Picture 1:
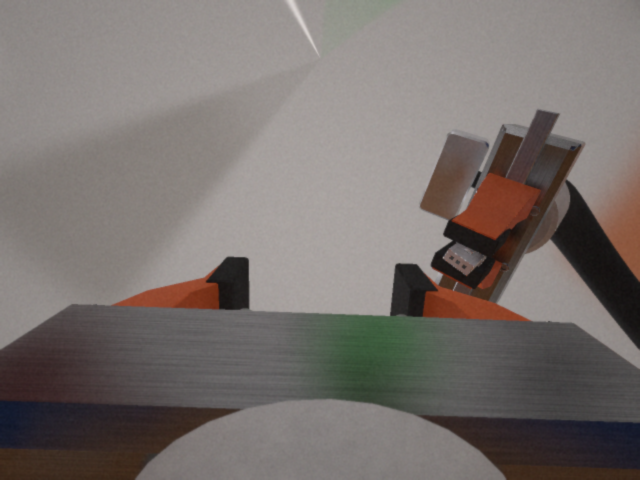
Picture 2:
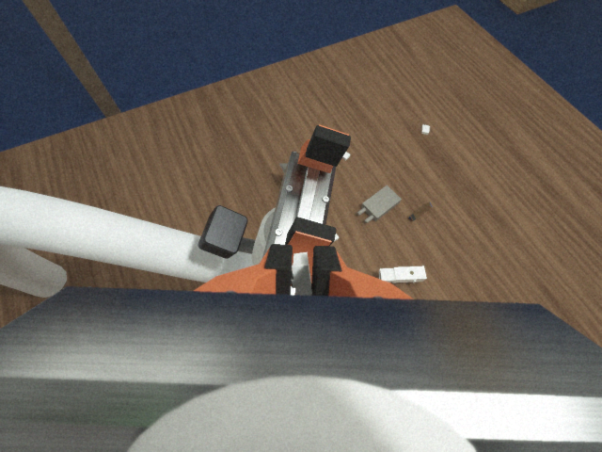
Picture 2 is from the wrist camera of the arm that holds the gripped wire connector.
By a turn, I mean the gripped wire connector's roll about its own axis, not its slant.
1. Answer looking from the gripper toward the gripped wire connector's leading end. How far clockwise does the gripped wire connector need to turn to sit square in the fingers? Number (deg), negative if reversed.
10

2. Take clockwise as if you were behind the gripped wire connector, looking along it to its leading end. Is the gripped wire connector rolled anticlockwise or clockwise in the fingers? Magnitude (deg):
Anticlockwise, 10 degrees

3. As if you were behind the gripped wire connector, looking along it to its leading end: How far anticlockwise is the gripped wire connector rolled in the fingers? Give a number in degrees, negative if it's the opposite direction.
10
